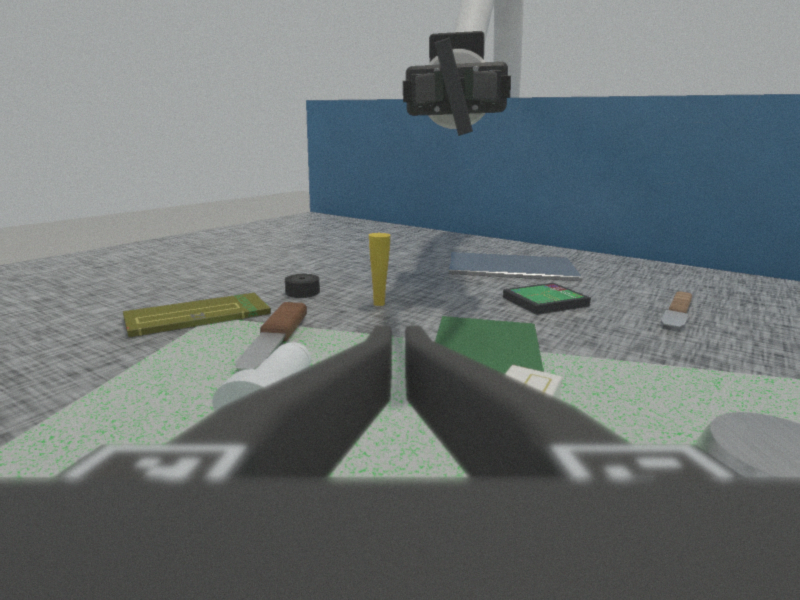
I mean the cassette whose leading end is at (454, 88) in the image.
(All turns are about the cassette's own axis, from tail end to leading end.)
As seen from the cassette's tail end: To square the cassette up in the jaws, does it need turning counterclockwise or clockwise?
counterclockwise
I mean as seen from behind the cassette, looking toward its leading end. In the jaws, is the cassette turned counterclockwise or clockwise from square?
clockwise
